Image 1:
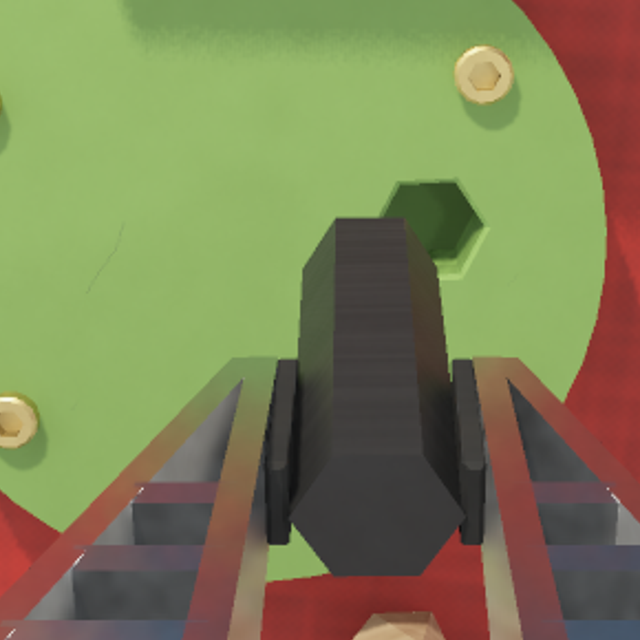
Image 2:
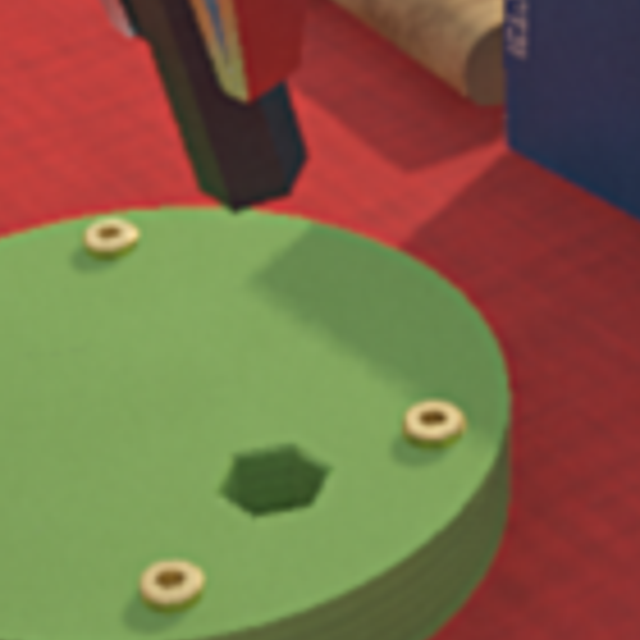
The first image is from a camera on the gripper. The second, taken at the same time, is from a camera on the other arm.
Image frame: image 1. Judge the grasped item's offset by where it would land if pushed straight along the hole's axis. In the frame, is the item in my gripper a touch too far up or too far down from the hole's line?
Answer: up
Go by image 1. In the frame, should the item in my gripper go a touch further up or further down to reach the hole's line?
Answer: down
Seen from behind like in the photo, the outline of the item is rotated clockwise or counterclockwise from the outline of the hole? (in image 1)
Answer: clockwise
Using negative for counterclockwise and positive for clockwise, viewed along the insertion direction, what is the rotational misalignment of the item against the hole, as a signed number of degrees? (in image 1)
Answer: +3°
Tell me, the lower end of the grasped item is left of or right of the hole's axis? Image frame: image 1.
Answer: left
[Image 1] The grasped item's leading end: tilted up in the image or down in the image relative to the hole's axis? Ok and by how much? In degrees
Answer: up, 14°
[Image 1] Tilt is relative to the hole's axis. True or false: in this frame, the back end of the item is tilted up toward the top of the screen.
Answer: False
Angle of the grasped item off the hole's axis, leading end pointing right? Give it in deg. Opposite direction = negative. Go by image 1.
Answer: -1
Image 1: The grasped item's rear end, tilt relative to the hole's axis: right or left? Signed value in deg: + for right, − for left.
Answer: 1
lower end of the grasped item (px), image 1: x=370, y=268
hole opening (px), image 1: x=429, y=230
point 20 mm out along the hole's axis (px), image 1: x=437, y=285
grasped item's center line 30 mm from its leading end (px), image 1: x=376, y=493
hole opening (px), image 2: x=272, y=479
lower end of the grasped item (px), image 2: x=254, y=174
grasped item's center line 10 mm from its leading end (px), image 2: x=229, y=99
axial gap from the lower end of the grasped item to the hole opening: 32.9 mm
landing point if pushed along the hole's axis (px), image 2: x=276, y=430
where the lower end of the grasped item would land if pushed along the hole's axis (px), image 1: x=371, y=180
